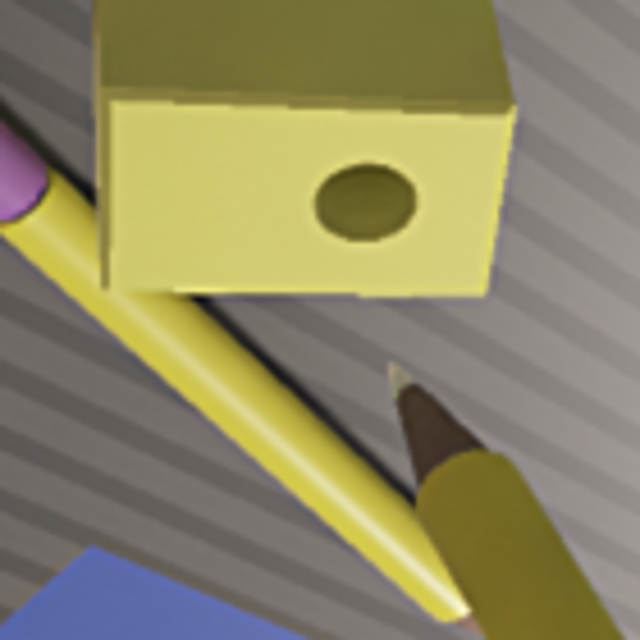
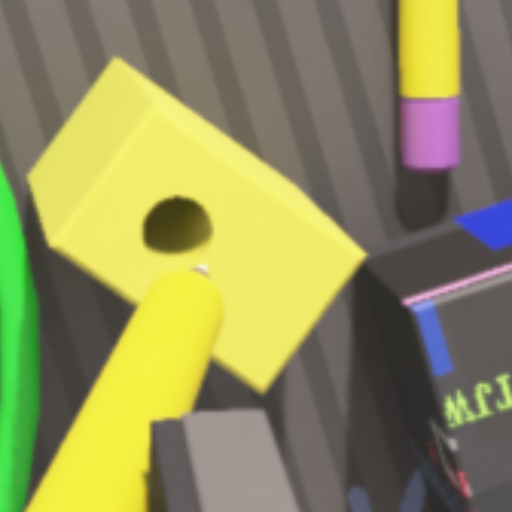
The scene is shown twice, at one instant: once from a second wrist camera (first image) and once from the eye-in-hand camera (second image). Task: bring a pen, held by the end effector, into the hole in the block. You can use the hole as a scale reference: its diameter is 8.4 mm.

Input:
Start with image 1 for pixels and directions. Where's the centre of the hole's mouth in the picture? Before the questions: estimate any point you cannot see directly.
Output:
(366, 203)
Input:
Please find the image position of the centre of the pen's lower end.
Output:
(392, 366)
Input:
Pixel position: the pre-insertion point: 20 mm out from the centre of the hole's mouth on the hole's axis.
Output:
(392, 376)
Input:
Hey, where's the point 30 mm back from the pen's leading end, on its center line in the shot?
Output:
(542, 618)
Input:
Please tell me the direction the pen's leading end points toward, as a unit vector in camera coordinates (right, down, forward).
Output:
[-0.47, -0.58, 0.66]
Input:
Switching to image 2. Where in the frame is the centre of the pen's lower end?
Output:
(202, 268)
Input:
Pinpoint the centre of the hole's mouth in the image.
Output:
(177, 231)
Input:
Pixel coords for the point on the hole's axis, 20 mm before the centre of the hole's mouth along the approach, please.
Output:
(204, 274)
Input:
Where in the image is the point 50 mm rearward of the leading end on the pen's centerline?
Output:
(131, 424)
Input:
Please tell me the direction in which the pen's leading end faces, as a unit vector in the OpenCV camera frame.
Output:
[0.18, -0.11, 0.98]
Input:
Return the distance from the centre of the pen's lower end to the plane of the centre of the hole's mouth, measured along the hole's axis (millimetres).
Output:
19 mm
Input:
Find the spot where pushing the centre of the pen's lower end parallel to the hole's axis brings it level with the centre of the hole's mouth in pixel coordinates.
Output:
(177, 229)
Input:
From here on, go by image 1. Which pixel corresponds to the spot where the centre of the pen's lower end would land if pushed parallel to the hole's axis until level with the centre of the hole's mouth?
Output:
(367, 205)
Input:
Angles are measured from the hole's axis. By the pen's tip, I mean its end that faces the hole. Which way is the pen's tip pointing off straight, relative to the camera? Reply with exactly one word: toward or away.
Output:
away
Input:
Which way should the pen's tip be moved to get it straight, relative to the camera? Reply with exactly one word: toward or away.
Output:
toward
